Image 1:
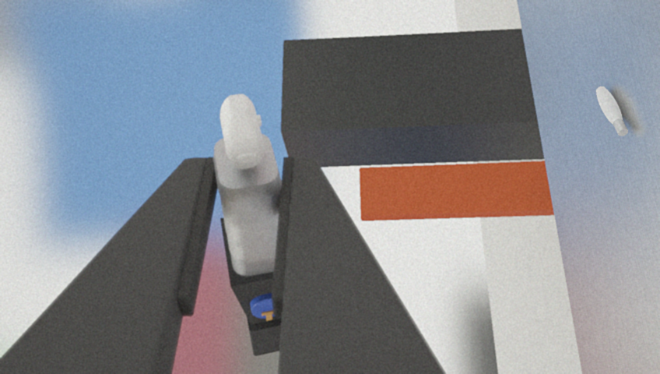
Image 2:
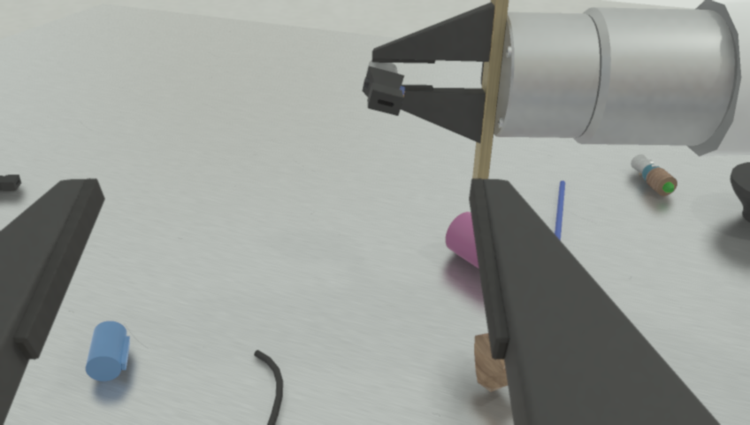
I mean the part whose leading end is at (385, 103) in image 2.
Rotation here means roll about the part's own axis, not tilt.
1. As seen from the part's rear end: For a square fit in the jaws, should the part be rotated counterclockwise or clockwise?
Clockwise

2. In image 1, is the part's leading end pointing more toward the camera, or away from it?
Away

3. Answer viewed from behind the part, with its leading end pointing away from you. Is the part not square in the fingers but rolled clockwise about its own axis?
No

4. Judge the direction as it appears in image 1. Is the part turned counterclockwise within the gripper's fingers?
Yes
